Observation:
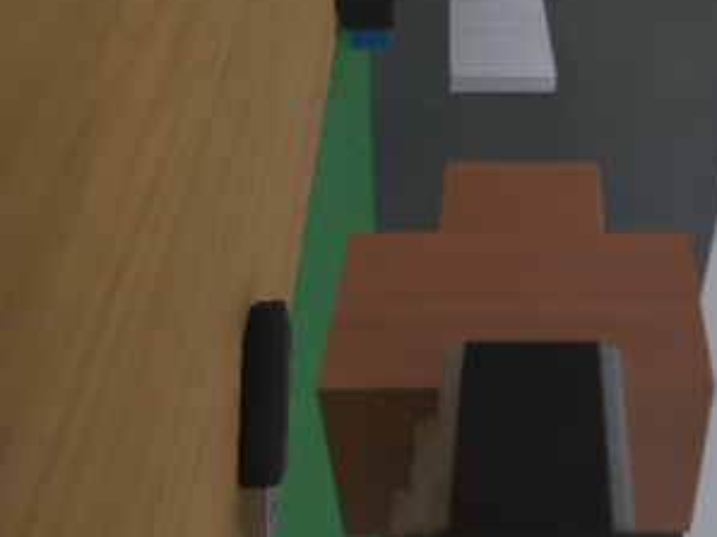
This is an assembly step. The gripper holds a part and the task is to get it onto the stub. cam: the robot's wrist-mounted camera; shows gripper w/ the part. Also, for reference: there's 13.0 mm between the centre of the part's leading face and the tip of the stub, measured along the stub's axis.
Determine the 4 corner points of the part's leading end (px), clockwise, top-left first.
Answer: [445, 160], [598, 160], [596, 202], [447, 203]
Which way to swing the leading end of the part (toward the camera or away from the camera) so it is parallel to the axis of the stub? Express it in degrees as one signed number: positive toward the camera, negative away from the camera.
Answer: -2
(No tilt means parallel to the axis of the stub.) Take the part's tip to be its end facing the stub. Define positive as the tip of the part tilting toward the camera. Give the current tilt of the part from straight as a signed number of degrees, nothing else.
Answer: 2
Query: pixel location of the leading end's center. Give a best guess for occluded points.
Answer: [522, 182]
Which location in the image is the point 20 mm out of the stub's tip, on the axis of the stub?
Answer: [513, 195]
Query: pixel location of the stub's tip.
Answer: [503, 84]
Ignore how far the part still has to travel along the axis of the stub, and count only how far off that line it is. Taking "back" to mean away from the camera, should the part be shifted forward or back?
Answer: forward
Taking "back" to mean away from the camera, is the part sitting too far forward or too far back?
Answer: too far back
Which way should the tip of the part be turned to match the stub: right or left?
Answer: Left
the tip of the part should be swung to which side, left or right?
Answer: left
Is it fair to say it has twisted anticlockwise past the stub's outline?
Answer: Yes
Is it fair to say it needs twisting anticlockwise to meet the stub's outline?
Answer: No
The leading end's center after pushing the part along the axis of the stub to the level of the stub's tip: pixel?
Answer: [514, 112]
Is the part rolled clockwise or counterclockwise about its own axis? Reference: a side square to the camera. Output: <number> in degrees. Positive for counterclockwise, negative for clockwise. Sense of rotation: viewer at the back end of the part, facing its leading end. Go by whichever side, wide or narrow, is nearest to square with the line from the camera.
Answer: 1
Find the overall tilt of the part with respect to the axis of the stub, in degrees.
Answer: 5°
